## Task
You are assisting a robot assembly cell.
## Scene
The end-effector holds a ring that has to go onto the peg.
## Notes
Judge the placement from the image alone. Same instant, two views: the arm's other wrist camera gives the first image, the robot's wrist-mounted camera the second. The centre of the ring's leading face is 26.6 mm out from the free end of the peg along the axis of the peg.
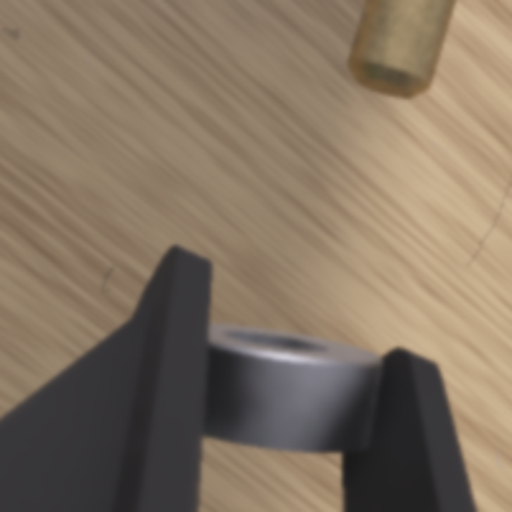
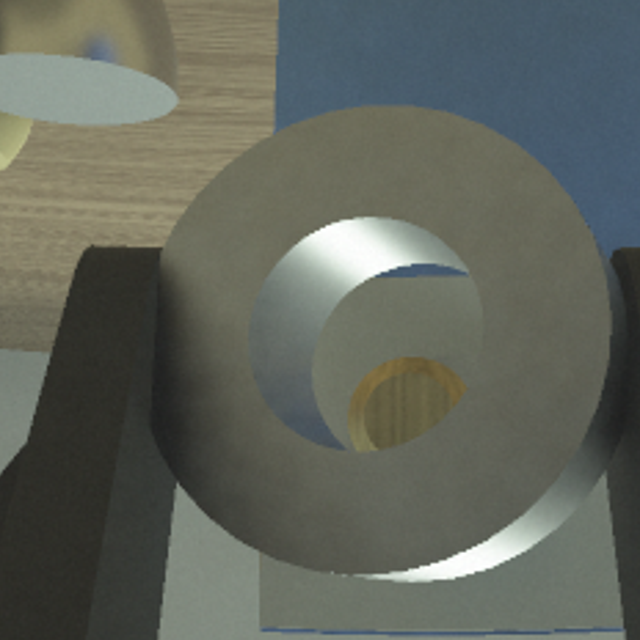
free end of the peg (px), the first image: [384, 88]
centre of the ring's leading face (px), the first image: [274, 341]
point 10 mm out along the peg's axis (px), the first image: [355, 187]
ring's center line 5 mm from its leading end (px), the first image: [267, 391]
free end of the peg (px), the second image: [409, 416]
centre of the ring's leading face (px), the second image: [416, 366]
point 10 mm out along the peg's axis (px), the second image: [389, 402]
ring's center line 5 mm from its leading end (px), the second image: [386, 347]
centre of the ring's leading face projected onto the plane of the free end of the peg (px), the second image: [460, 413]
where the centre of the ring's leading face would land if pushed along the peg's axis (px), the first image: [352, 77]

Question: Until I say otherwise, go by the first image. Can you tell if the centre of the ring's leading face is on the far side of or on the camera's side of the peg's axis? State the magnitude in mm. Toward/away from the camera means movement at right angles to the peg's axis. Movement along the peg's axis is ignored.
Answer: camera's side, 1 mm

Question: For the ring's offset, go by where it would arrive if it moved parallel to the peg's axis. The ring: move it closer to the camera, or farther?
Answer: Farther

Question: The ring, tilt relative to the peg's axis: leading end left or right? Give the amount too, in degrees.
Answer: left, 7.7°

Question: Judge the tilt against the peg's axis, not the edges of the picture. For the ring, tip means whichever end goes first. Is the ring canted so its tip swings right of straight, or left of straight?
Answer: Left

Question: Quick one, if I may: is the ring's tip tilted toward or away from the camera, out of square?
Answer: Toward

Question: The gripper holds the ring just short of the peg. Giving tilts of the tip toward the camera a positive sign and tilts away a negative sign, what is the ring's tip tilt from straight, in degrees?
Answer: +5.8°

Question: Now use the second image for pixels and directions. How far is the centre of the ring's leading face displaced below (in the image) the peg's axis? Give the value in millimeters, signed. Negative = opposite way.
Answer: 0

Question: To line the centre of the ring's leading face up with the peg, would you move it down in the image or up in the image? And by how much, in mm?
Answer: 0 mm
